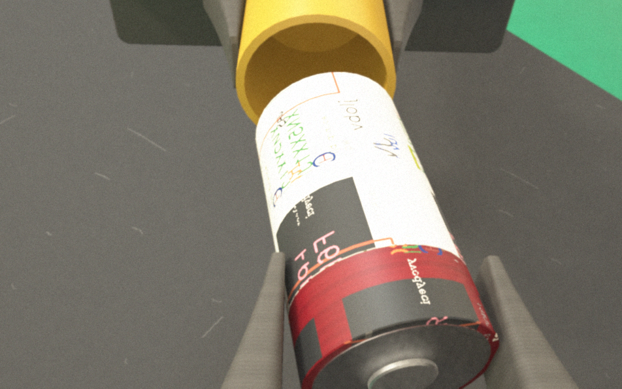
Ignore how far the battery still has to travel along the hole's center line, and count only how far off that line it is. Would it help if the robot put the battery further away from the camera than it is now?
No

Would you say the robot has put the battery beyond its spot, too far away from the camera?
Yes

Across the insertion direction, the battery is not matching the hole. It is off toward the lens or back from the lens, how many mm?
Back from the lens, 3.8 mm.

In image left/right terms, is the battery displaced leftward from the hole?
No

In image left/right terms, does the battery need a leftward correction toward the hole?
Yes

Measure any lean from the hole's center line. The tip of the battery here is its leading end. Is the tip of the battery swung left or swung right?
It's swung left.

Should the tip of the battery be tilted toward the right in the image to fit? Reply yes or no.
yes
